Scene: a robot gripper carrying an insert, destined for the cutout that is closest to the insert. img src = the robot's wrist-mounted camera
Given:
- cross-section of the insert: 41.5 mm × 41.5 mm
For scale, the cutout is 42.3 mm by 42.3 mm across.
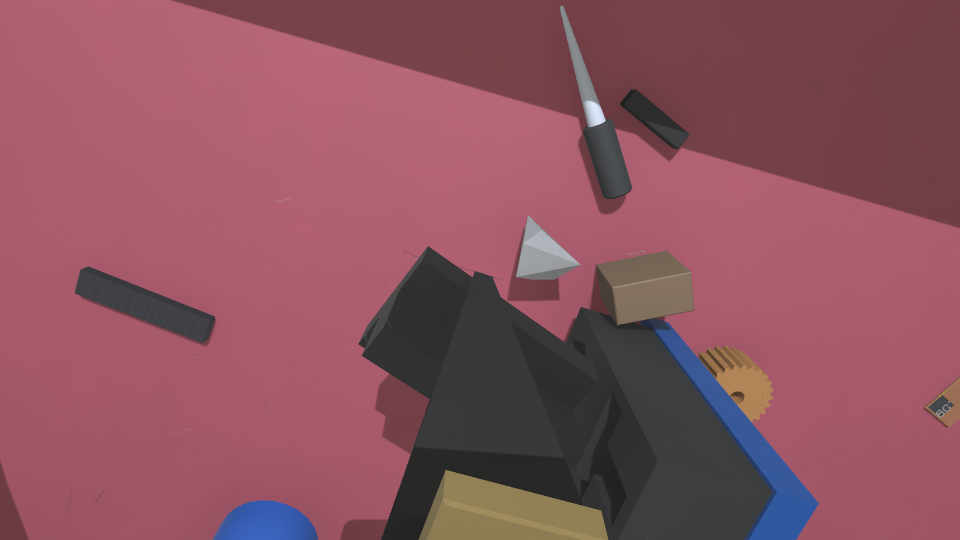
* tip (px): (563,429)
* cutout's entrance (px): (604,469)
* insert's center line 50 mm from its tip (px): (454,357)
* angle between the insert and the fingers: 92°
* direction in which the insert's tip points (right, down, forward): [0.80, 0.57, 0.20]

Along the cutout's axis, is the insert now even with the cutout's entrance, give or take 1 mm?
no
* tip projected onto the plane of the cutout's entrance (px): (606,441)
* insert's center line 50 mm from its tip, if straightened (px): (433,394)

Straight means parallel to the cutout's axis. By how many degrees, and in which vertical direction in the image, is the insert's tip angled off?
16° down

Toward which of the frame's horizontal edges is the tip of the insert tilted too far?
Toward the bottom edge

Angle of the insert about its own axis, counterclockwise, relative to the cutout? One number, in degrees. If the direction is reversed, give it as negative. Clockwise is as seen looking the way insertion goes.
-5

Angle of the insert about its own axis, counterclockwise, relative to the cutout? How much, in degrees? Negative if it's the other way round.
-5

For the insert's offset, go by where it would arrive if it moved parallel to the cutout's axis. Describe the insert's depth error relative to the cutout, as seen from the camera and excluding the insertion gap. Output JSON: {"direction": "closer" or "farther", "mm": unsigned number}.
{"direction": "farther", "mm": 3.0}

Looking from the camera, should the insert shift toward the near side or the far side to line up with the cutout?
Near side

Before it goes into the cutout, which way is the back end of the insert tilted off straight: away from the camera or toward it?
The back end is tilted 10° toward the camera.

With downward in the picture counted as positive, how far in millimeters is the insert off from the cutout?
-9.9 mm

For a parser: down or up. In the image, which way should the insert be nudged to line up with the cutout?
down
